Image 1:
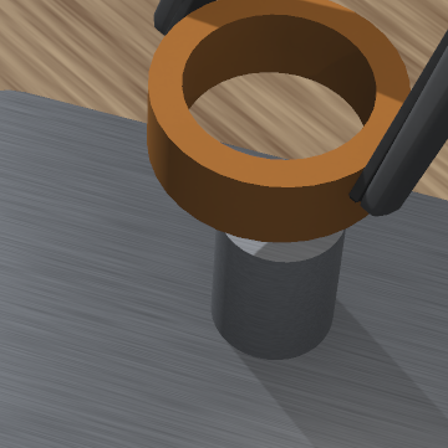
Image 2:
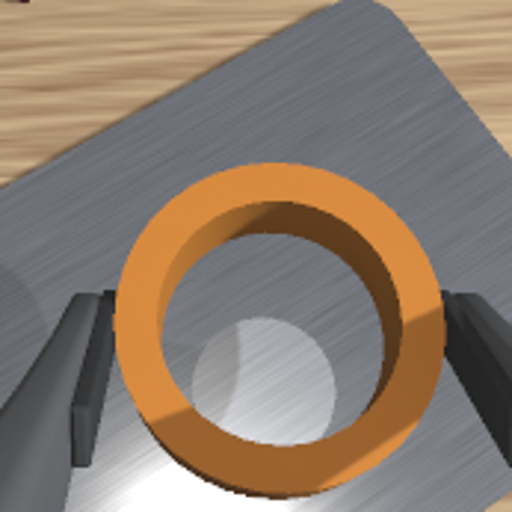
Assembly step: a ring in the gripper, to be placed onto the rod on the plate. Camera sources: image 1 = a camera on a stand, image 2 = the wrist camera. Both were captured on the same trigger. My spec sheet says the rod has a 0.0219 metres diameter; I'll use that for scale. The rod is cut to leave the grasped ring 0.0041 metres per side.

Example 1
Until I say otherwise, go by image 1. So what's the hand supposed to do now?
It's lined up and straight, so guide it straight on.

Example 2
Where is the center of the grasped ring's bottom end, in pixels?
x=273, y=142

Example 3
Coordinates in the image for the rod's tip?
x=282, y=209

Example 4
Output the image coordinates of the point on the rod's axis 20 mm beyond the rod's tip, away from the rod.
x=289, y=133

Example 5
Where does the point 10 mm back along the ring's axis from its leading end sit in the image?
x=277, y=101

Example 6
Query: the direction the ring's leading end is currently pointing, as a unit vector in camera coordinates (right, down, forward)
[0.01, 0.68, 0.74]

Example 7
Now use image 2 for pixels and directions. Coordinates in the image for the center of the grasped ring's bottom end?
x=272, y=339

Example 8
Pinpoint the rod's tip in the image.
x=263, y=389

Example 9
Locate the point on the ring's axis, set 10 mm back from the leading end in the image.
x=277, y=324

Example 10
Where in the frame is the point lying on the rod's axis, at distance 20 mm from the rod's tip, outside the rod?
x=271, y=366

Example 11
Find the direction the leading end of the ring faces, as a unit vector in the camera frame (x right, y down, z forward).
[0.00, 0.41, 0.91]

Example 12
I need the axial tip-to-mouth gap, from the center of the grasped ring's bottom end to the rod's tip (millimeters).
20.4 mm

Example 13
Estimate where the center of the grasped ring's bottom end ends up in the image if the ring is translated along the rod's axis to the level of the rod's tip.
x=264, y=366

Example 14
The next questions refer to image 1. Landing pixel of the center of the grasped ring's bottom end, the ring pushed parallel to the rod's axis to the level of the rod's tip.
x=266, y=219

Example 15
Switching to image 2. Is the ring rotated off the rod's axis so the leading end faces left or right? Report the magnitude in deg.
0 degrees
